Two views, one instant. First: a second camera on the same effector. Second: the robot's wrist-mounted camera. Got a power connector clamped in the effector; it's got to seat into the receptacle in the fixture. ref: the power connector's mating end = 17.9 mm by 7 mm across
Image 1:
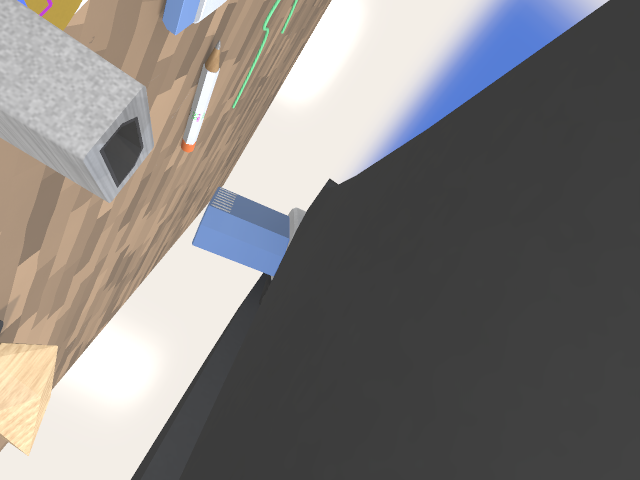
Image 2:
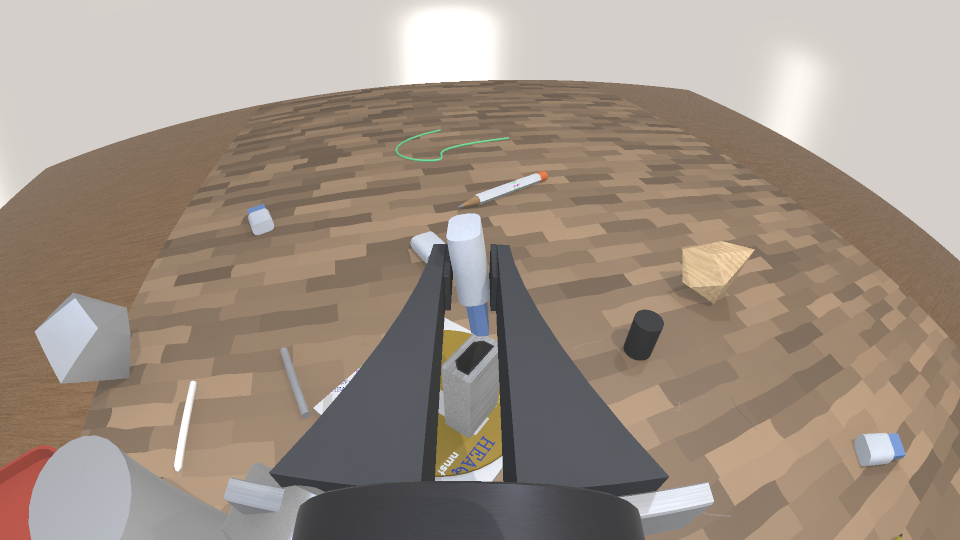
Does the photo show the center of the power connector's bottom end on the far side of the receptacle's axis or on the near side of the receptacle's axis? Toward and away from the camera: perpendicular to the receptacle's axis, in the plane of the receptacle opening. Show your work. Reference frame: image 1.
Image 1: tip at [207, 210], receptacle at [125, 151]
Image 2: tip at [480, 322], receptacle at [473, 355]
Let g be the gap along the axis, d the offset away from image 1's camera, and s the offset downward in image 1
s ≈ 1.1 mm
In image 1 it looks 17.1 mm out along the axis: 0.96 g + 0.27 d = 17.1
In image 2 it looks 13.5 mm out along the axis: 0.65 g + 0.71 d - 0.27 s = 13.5
Solving: g = 16.6 mm, d = 4.2 mm
Answer: far side
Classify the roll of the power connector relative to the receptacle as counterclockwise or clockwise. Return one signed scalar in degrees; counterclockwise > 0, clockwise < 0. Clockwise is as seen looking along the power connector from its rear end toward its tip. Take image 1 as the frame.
35
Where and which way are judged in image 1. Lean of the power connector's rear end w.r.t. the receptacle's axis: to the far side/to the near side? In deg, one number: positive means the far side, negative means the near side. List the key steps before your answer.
If it were straight, the power connector would be seen about 86° from end-on
It's seen about 88° from end-on
Its rear end leans 88 - 86 = 2° to the far side, so its tip points to the near side
Answer: 2
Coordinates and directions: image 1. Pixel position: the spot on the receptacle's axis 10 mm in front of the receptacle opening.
[176, 184]
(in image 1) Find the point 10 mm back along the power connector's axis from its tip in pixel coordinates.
[255, 231]
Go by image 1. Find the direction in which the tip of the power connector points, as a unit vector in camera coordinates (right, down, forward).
[-0.89, -0.38, -0.24]
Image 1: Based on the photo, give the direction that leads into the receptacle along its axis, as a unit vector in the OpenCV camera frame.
[-0.82, -0.54, -0.20]
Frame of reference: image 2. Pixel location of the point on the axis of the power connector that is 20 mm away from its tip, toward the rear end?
[473, 280]
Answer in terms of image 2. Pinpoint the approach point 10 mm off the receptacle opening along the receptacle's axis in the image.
[473, 339]
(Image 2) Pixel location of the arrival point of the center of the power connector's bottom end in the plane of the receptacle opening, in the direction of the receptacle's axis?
[479, 349]
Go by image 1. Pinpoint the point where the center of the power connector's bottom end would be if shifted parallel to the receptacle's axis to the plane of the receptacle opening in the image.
[127, 161]
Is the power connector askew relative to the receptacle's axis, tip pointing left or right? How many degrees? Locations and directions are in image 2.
9 deg right
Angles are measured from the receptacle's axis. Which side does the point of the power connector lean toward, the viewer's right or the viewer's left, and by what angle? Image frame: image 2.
The viewer's right, 9°
